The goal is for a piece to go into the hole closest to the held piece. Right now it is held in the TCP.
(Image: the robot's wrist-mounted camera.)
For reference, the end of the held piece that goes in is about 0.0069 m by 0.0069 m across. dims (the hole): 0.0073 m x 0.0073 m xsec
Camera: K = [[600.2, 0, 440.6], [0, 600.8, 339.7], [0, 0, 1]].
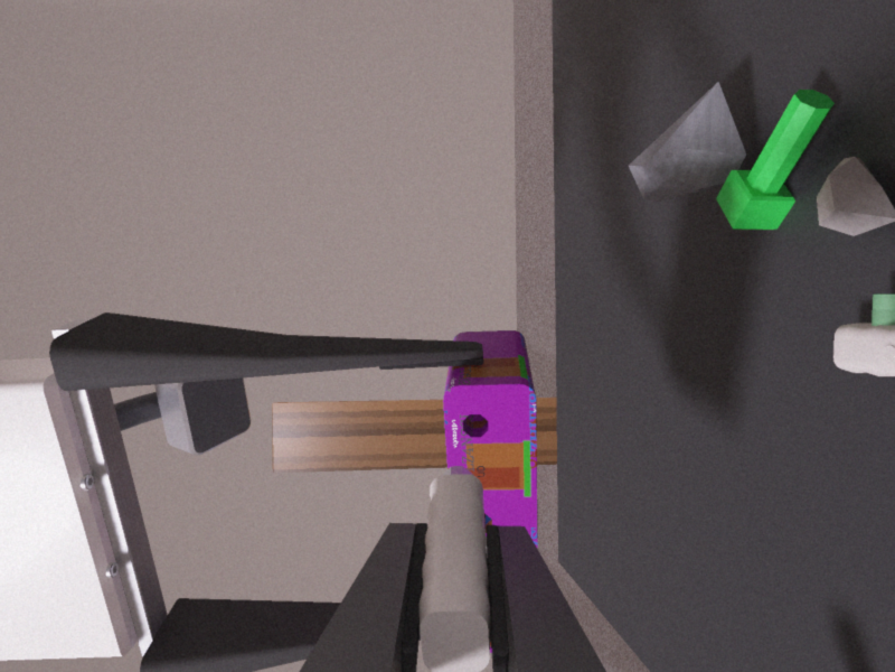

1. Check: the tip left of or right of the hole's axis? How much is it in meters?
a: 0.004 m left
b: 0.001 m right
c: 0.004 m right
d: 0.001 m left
a

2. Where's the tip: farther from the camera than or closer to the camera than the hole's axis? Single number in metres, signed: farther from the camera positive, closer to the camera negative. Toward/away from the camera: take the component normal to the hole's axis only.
0.000

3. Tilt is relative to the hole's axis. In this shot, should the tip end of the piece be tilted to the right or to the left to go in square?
It should be tilted to the right.

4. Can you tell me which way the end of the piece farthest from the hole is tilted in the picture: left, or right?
Right

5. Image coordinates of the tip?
(457, 477)

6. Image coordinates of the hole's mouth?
(475, 425)

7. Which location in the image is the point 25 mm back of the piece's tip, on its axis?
(456, 543)

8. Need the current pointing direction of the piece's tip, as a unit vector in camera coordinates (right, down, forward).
[0.03, -0.32, 0.95]

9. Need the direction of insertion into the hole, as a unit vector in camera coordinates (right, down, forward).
[0.07, -0.32, 0.94]

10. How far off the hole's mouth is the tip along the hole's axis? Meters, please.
0.028 m

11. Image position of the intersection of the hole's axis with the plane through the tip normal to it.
(473, 478)

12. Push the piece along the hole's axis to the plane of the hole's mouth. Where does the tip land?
(462, 425)
